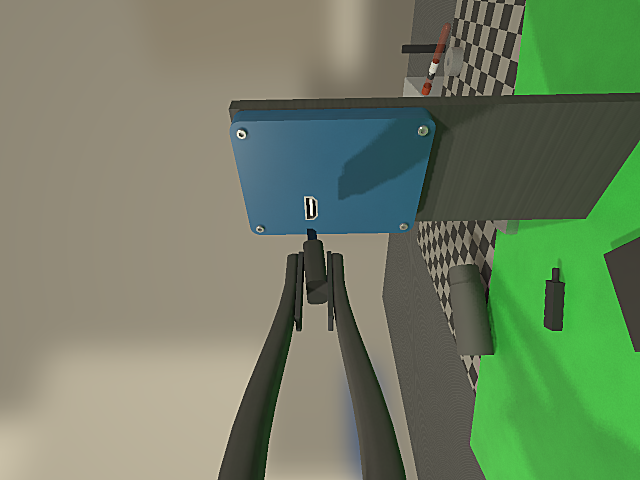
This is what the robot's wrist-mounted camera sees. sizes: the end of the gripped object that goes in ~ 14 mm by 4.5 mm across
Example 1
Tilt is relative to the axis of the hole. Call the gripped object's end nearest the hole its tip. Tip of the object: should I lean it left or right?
Right.
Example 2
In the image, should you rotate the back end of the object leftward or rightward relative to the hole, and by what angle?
Leftward, 5°
